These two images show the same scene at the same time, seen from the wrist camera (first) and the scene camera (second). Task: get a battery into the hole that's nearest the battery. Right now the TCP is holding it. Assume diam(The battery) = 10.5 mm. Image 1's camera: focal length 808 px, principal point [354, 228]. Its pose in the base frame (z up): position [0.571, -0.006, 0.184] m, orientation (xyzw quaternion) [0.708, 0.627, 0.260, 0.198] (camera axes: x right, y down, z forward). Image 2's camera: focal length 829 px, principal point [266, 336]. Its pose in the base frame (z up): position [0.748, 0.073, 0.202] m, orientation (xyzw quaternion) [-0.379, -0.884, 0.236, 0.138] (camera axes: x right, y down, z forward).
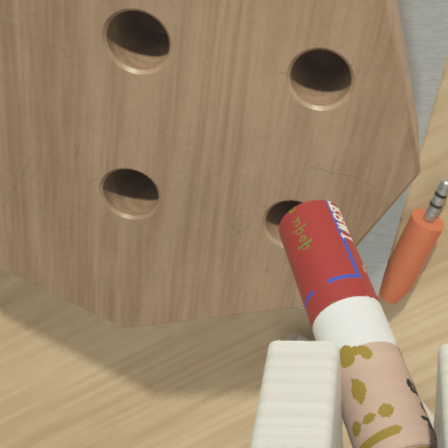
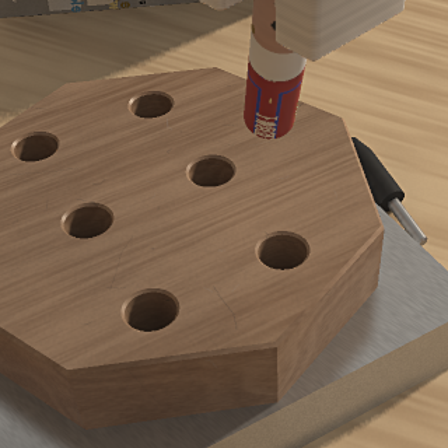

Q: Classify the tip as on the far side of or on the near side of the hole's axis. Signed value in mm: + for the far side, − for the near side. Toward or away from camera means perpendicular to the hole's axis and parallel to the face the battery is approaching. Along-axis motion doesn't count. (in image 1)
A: 4.5
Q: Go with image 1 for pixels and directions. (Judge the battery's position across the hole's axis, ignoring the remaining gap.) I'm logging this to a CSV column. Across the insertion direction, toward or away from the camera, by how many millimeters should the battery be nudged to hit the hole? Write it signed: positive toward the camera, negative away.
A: 4.5
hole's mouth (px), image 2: [282, 250]
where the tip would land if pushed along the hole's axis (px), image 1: [328, 101]
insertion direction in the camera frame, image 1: [0.04, -0.58, 0.81]
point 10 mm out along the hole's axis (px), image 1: [316, 102]
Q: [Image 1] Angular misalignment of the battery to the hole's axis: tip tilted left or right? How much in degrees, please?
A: left, 21.7 degrees
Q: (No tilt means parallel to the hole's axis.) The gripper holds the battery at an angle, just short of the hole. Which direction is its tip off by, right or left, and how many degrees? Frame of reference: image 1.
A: Left, 21.7 degrees
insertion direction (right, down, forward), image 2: [0.02, 0.64, 0.77]
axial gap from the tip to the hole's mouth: 42.2 mm
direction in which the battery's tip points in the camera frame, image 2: [-0.07, 0.29, 0.95]
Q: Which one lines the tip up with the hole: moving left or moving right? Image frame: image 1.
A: left
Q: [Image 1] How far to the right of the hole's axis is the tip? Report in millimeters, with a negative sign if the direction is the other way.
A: 2.3
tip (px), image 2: [269, 117]
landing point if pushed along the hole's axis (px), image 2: [272, 262]
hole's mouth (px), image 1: [320, 79]
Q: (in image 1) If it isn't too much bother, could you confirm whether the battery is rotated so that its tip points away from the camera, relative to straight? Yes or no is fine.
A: No
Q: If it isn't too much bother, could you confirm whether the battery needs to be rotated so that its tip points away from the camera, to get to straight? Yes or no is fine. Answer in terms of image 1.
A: Yes
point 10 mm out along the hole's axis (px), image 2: [282, 219]
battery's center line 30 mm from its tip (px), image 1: [369, 376]
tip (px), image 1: [310, 222]
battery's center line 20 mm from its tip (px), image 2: [277, 57]
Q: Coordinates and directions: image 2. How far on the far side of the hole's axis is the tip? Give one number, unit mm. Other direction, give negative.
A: -4.4
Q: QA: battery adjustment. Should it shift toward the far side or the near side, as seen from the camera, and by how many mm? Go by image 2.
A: Far side, 4.4 mm
